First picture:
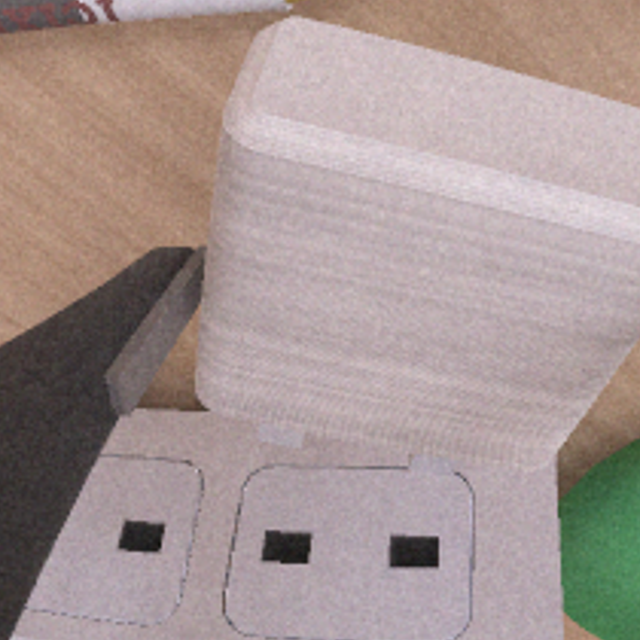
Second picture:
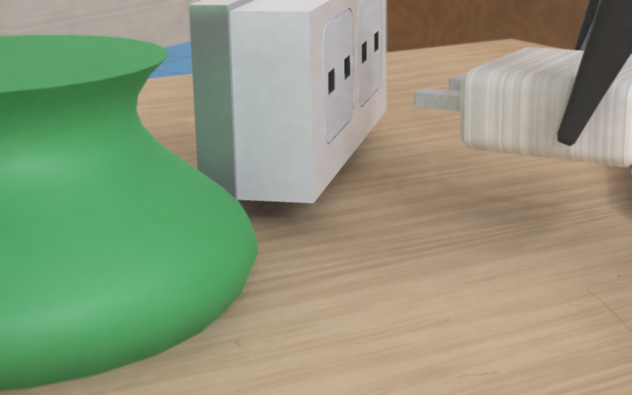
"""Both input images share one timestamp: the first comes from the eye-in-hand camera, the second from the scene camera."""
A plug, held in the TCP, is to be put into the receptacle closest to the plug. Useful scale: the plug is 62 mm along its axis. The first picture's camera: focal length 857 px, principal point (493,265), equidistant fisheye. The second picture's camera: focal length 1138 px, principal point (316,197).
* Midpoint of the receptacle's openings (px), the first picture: (349,550)
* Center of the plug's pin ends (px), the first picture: (355,449)
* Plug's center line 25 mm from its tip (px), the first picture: (393,347)
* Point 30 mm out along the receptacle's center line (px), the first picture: (320,460)
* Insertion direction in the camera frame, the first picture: [0.00, 0.69, 0.72]
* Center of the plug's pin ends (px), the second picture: (436,90)
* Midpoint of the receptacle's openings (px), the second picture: (339,74)
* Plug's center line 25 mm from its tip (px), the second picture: (521,97)
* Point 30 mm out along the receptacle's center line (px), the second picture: (445,76)
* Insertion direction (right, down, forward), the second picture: [-0.97, -0.04, 0.22]
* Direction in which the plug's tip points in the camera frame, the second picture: [-0.86, -0.13, 0.50]
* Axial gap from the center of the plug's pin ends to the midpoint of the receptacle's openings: 28.1 mm
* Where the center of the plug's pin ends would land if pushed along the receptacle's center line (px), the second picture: (336,87)
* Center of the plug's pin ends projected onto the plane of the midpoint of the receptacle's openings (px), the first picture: (376,534)
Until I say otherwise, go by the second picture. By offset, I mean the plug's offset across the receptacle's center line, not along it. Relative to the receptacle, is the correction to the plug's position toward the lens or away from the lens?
Away from the lens
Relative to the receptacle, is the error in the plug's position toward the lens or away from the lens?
Toward the lens
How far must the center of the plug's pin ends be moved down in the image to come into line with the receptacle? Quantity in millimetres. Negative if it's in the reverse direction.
-3.9
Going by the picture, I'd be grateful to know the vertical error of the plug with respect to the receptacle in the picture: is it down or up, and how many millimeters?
Down, 3.9 mm
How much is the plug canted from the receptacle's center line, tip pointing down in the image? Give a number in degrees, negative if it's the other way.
-3
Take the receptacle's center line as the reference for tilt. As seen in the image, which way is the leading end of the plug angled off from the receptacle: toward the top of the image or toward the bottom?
top
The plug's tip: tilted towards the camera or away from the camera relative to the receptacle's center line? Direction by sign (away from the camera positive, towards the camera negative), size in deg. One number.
18
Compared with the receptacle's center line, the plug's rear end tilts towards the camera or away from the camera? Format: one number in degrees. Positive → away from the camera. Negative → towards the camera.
-18
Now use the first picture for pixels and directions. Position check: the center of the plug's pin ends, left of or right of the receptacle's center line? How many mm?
5.3 mm right
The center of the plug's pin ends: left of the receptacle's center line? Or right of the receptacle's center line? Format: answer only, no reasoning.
Right
